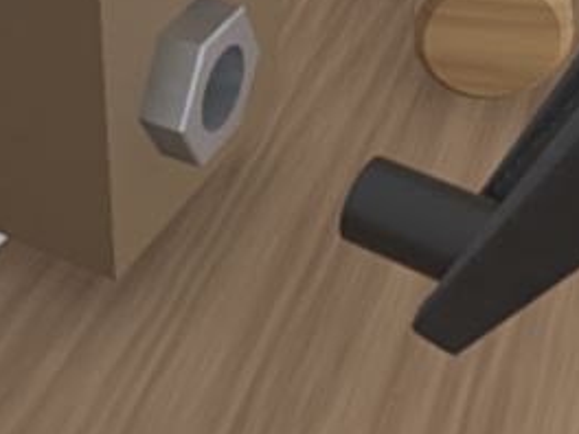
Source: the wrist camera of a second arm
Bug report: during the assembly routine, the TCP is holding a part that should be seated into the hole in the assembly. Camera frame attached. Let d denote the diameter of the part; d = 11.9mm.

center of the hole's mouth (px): (223, 89)
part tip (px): (362, 198)
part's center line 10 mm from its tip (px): (434, 228)
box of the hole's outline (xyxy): [201, 44, 244, 133]
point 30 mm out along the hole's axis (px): (439, 156)
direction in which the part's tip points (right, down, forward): [-0.78, -0.40, 0.48]
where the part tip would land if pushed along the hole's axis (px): (210, 146)
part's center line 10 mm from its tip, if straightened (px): (437, 223)
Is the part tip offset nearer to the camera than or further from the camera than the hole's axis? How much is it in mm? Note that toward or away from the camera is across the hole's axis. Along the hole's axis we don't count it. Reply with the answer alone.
further, 2 mm
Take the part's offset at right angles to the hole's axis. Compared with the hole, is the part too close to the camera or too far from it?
Too far
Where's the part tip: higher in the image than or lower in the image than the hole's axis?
lower
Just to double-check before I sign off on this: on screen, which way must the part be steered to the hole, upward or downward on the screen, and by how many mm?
Upward, 8 mm
